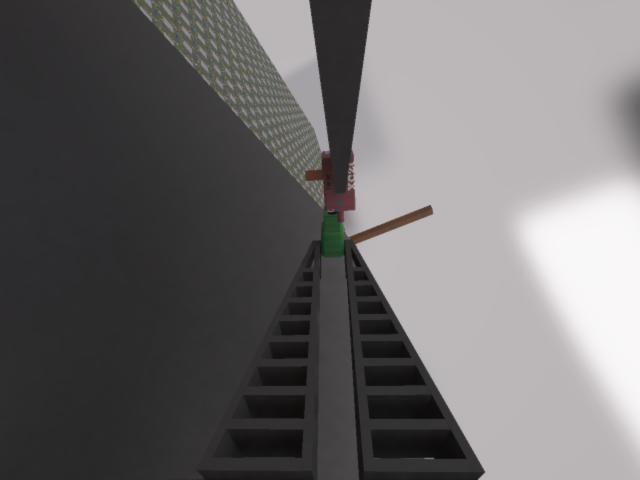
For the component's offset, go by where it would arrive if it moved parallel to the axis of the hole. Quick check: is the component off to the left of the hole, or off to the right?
It's off to the right.

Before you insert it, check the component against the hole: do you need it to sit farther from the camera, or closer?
Farther

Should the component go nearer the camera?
No
